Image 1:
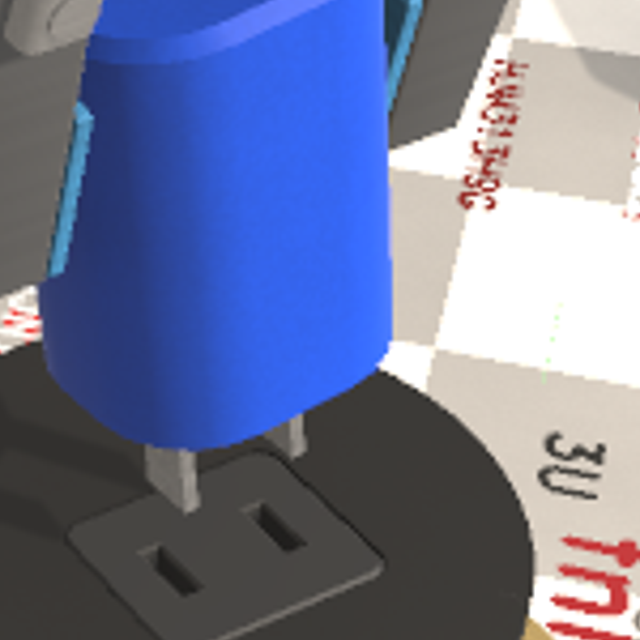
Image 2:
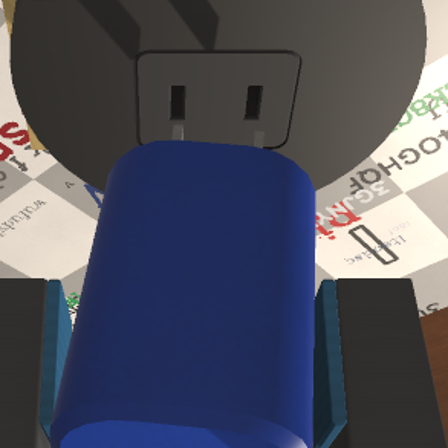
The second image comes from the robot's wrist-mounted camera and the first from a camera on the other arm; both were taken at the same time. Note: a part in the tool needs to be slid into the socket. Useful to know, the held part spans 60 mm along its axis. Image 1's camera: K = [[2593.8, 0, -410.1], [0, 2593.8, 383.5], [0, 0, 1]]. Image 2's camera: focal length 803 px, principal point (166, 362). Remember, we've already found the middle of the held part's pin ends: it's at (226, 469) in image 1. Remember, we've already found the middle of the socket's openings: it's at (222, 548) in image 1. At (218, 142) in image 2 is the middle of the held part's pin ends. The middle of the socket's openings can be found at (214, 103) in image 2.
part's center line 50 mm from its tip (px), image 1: (191, 45)
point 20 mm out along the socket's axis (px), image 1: (241, 400)
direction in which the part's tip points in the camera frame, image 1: [0.21, 0.76, 0.61]
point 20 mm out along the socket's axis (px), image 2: (218, 195)
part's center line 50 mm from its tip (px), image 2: (186, 405)
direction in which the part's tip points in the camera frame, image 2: [0.12, -0.81, 0.57]
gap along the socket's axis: 10 mm
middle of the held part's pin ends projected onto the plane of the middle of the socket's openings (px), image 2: (216, 98)
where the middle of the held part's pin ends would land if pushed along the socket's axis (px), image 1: (217, 540)

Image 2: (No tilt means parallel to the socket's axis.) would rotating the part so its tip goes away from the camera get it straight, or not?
no

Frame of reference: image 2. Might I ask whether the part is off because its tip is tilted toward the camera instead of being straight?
No

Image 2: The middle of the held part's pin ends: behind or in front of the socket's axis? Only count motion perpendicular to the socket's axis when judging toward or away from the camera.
in front

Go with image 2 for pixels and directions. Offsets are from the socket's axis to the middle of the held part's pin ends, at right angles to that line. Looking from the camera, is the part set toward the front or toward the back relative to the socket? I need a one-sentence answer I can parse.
It is set toward the front.

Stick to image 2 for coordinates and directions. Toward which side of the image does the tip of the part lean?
Right

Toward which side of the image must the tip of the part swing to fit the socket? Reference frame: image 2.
Left

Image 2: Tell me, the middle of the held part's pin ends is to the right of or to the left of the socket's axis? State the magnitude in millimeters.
0 mm

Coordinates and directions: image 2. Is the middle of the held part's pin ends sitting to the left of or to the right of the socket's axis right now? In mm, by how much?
0 mm
